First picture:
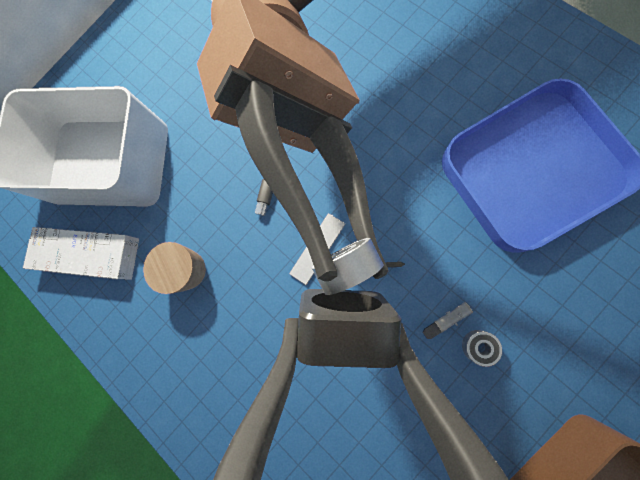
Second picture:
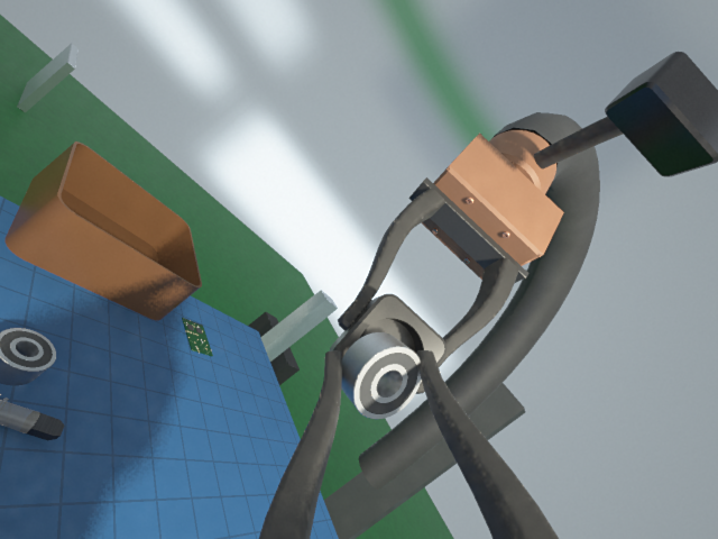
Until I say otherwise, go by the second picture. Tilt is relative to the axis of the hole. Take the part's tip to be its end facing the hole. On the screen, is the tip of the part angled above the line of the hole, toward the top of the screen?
Yes
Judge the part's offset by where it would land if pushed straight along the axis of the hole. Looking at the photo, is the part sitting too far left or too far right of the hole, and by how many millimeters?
Too far left, 11.1 mm
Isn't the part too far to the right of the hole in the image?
No
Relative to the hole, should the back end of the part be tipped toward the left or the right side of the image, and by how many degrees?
Toward the left side, 19 degrees
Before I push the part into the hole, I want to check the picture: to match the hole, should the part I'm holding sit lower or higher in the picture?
higher
